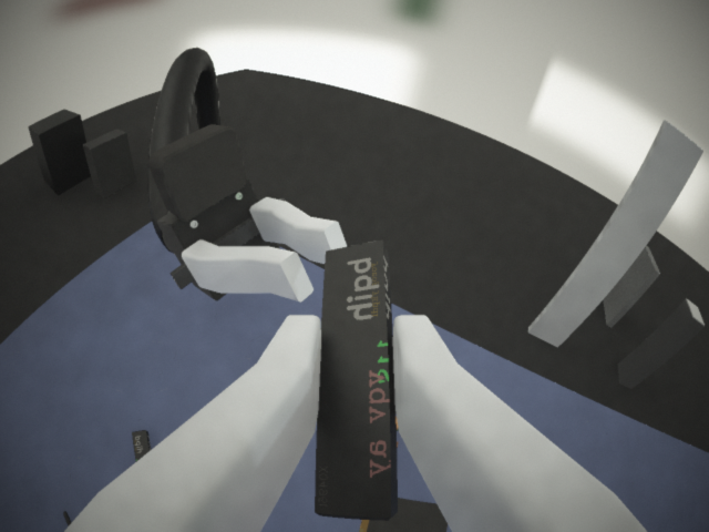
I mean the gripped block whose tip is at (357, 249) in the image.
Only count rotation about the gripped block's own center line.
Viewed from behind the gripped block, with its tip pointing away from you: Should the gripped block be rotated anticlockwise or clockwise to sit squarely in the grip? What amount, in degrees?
18° clockwise
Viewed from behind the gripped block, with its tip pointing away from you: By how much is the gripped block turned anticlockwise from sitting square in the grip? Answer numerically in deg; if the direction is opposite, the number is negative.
+18
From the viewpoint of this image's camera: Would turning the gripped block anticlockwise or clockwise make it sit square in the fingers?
Clockwise
